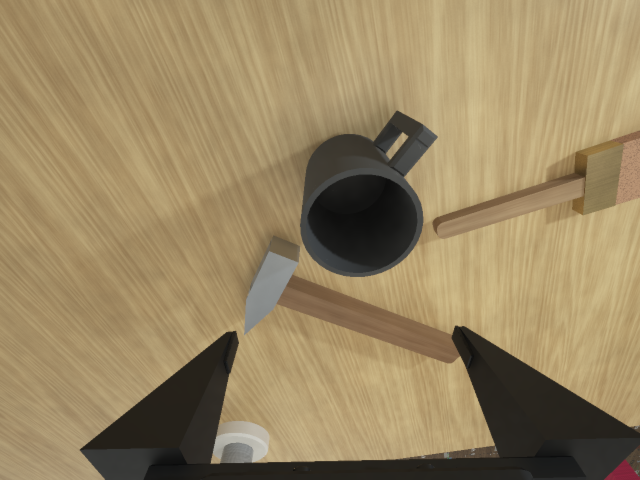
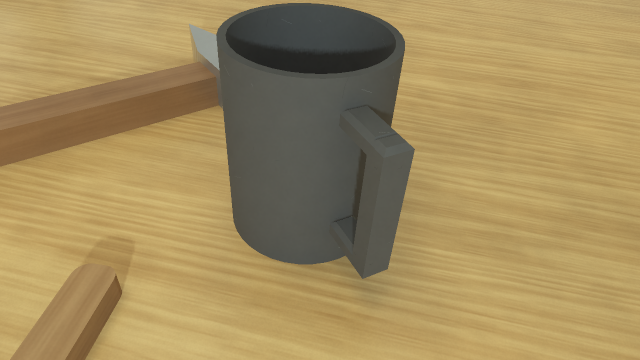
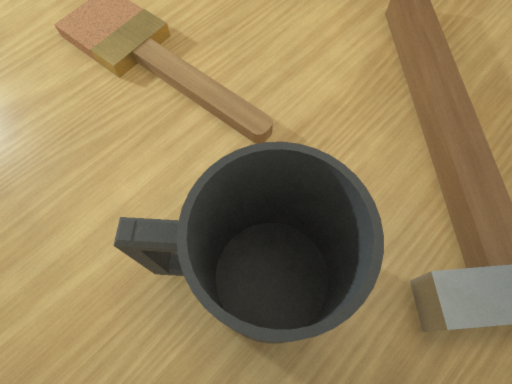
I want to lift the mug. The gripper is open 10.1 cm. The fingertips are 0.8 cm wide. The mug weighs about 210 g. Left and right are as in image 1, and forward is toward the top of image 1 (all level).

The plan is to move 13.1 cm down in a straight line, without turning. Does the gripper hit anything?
Yes.
